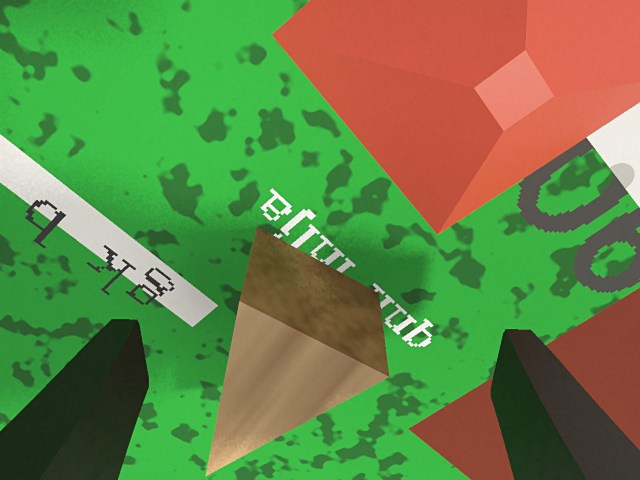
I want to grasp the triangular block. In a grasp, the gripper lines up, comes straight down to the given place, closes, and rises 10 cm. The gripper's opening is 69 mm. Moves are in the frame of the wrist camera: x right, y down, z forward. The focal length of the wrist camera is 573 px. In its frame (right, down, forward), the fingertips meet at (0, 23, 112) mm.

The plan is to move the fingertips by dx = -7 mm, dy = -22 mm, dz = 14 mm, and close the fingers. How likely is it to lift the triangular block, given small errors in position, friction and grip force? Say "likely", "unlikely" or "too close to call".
too close to call
